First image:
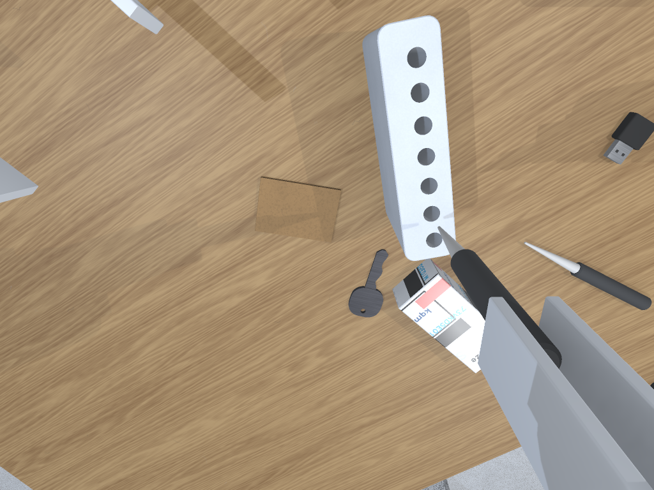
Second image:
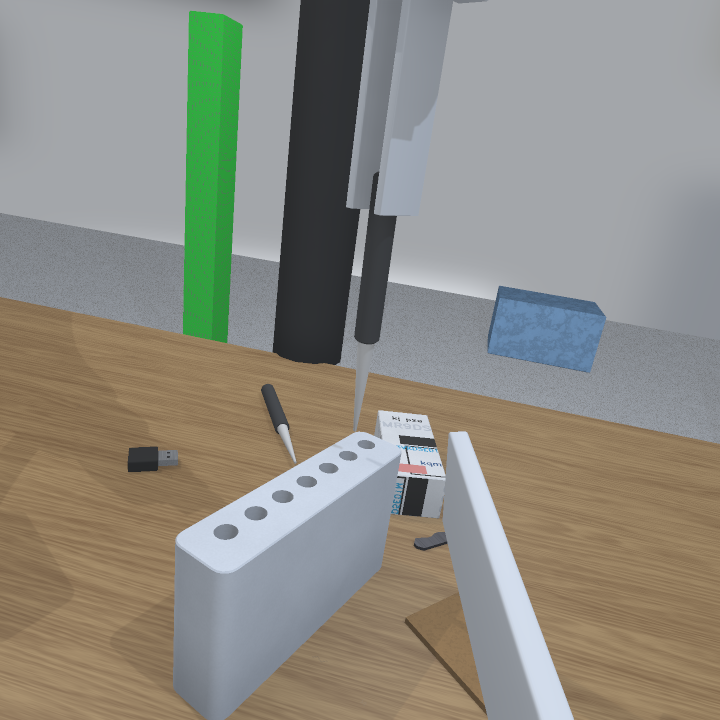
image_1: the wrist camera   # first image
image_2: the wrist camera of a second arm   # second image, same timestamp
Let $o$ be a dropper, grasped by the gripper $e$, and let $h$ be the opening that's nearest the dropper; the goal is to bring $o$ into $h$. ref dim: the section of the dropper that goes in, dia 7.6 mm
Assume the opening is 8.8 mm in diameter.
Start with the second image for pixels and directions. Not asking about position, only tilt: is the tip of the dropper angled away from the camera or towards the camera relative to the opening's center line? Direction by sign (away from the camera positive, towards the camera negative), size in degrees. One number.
6
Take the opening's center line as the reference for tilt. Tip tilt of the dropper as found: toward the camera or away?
As found, the tip is tilted 6° away from the camera.
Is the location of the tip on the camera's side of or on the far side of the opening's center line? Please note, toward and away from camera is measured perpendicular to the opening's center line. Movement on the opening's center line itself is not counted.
Far side
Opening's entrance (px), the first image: (431, 213)
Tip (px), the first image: (439, 227)
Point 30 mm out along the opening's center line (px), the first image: (447, 235)
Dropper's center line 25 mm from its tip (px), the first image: (450, 243)
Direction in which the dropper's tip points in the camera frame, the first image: [0.04, -0.33, 0.94]
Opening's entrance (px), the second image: (348, 455)
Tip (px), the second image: (354, 430)
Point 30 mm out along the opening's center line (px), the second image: (356, 397)
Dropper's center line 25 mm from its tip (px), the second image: (360, 383)
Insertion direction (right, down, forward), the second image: [-0.13, 0.93, 0.35]
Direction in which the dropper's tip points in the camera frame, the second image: [-0.11, 0.89, 0.44]
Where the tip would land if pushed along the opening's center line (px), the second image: (351, 453)
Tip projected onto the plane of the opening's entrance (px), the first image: (433, 219)
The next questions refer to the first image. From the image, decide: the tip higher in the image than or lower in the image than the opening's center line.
Lower
